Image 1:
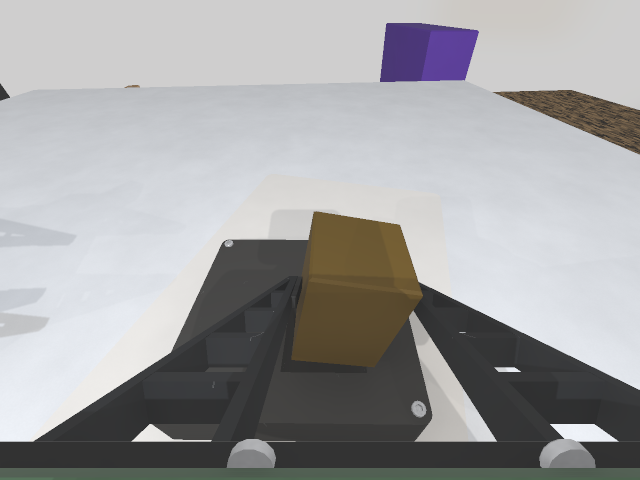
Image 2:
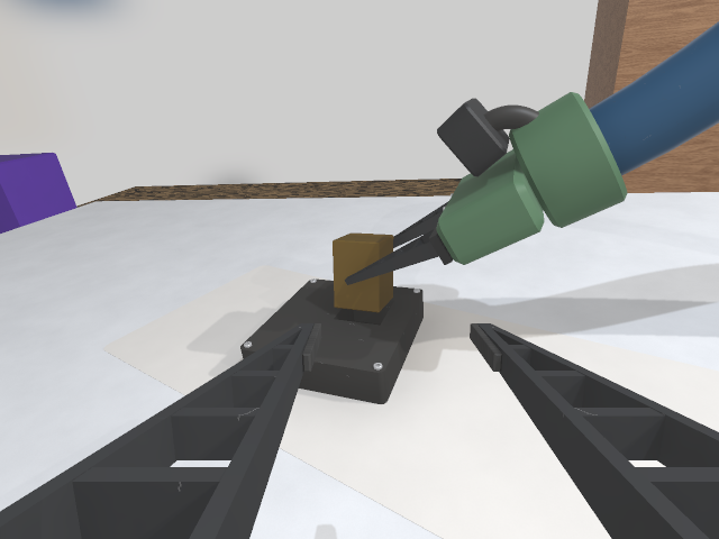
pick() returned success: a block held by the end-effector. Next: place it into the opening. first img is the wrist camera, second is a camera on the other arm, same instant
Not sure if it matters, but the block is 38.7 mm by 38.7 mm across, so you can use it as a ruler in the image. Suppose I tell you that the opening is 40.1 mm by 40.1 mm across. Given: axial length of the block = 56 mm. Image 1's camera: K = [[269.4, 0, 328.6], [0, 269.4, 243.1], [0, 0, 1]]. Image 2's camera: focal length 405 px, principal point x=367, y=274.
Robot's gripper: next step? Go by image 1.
Swing the block's rear end 11° left, pivoting on its bottom. Shift the block 4.2 mm left and 1.3 mm towards the camera. Then push it straight in.

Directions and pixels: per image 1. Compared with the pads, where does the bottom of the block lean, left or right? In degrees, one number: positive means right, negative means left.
-11

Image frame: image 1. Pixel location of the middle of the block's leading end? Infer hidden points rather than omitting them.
x=332, y=326

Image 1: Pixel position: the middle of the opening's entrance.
x=324, y=333

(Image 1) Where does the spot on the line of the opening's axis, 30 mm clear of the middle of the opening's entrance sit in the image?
x=323, y=297

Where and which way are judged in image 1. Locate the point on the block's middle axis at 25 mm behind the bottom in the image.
x=343, y=297

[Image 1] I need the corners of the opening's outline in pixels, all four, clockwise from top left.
x=290, y=301, x=360, y=301, x=367, y=373, x=280, y=372

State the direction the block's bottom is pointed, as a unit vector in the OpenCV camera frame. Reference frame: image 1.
[-0.19, 0.74, 0.65]

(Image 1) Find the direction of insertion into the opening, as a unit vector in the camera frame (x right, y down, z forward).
[0.00, 0.75, 0.66]

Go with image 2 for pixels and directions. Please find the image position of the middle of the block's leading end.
x=364, y=303

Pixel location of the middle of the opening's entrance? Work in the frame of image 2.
x=364, y=309

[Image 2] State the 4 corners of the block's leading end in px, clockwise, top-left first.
x=336, y=307, x=352, y=294, x=391, y=298, x=378, y=312

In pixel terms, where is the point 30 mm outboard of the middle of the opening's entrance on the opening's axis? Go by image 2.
x=361, y=277

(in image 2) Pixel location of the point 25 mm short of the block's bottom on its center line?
x=364, y=274

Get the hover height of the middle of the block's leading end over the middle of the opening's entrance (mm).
3.7

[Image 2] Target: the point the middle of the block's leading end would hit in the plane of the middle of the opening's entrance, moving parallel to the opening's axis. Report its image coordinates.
x=365, y=306

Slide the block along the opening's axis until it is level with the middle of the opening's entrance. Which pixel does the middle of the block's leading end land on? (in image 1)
x=332, y=330

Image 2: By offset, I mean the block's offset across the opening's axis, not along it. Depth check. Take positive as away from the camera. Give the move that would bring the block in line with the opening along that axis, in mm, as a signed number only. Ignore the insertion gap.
-4.4

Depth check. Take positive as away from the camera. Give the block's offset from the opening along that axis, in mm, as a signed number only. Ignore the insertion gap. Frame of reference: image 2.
+4.4
